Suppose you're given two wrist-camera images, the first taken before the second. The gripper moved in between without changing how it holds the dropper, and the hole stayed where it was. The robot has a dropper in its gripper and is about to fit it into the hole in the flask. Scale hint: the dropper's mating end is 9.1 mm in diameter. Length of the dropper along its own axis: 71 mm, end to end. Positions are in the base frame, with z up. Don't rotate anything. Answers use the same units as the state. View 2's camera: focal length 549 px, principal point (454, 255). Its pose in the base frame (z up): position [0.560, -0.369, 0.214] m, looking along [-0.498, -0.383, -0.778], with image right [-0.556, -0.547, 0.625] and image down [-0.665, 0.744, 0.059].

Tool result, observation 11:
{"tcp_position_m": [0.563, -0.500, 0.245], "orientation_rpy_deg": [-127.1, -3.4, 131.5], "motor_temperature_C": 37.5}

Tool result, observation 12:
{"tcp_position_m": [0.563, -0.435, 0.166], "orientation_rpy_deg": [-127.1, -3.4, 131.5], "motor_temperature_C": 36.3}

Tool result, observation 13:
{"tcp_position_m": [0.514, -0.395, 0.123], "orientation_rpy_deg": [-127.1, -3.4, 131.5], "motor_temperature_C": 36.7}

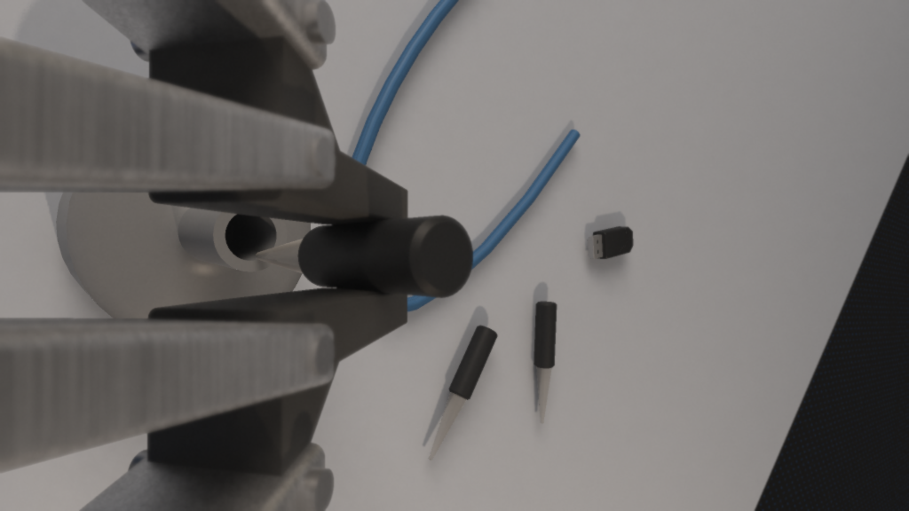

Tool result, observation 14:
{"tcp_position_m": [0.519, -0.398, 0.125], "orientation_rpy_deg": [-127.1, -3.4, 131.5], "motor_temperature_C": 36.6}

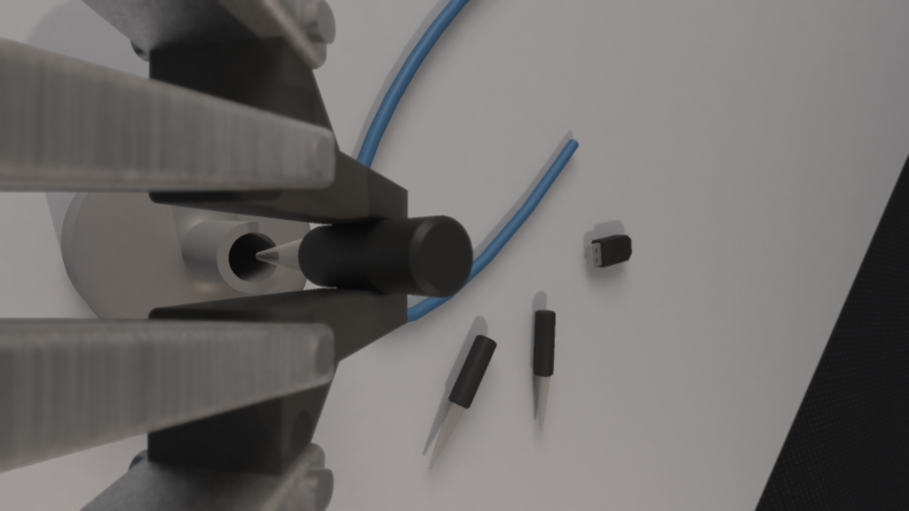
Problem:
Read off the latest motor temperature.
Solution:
36.6 C

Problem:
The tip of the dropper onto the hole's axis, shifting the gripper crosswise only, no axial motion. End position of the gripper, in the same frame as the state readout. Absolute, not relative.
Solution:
[0.519, -0.397, 0.125]

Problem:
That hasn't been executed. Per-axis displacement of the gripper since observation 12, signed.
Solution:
[-0.044, 0.037, -0.041]
